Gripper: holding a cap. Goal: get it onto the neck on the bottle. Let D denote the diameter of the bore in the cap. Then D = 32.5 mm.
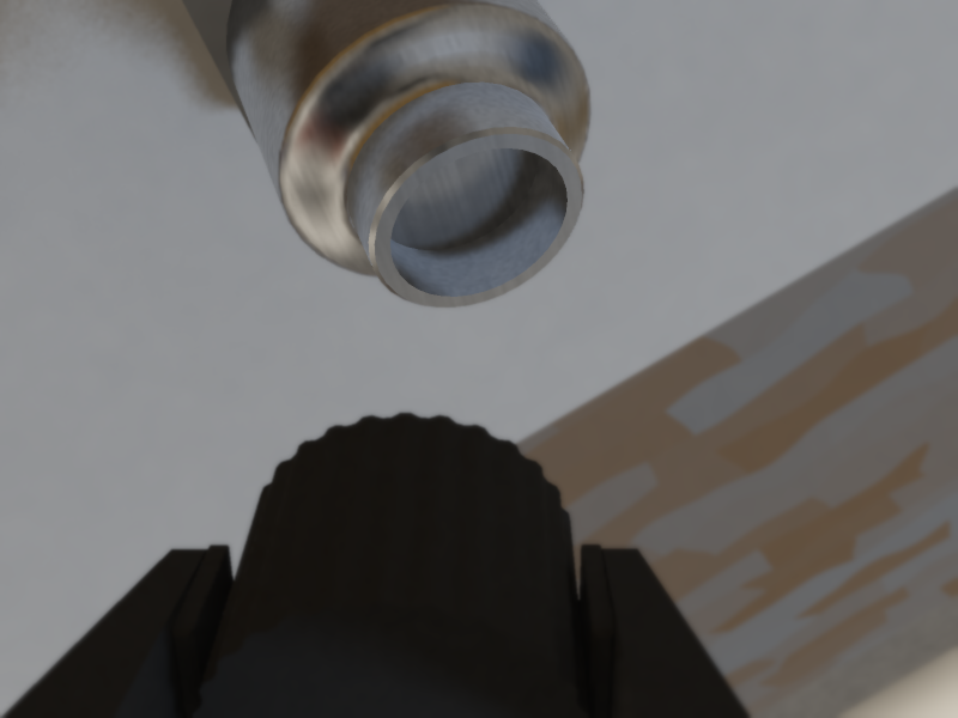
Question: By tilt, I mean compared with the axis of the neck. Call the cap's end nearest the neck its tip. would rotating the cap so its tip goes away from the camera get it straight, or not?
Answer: no
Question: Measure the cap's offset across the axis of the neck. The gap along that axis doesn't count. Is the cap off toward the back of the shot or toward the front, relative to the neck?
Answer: Toward the back
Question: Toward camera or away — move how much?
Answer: 1.8 mm toward the camera.
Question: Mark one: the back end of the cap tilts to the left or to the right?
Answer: left
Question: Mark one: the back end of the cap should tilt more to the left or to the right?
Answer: right
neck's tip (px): (480, 226)
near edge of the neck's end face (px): (452, 147)
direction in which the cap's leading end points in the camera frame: [0.01, -0.52, 0.86]
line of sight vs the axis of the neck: 46°
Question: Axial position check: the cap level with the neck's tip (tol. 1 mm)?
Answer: no
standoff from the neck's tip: 38.6 mm
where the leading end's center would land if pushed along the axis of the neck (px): (323, 310)
